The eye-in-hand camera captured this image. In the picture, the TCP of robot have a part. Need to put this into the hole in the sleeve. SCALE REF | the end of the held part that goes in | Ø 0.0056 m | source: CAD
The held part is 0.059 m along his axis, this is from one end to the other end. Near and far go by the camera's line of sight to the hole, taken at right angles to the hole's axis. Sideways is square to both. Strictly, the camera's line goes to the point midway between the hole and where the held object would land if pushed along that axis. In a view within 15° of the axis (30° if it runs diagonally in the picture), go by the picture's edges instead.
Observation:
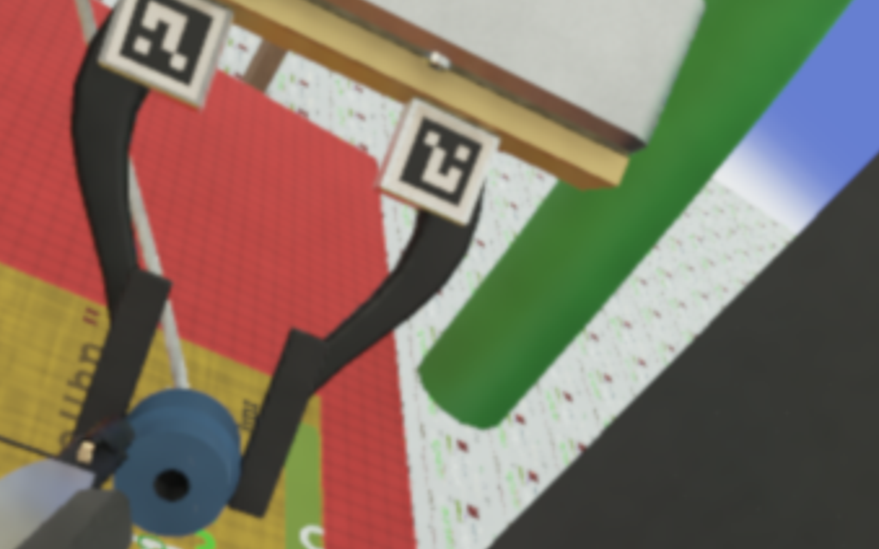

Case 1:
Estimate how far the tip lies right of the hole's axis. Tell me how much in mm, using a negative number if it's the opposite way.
-10.5

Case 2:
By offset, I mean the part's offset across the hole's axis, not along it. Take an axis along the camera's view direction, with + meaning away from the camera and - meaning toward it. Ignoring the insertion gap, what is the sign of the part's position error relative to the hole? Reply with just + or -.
-

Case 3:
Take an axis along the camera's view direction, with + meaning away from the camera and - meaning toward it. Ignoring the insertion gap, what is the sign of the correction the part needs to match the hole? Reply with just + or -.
+

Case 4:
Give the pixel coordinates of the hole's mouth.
[171, 485]

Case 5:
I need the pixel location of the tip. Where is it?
[116, 433]

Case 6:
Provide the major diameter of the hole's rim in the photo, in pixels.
37

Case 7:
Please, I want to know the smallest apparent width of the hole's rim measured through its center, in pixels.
33

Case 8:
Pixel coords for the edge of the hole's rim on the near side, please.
[177, 469]

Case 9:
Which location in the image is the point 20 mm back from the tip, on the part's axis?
[69, 480]

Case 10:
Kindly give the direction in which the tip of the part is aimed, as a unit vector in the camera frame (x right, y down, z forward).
[-0.02, -0.34, 0.94]

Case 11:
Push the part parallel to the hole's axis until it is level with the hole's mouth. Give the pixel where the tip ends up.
[129, 403]
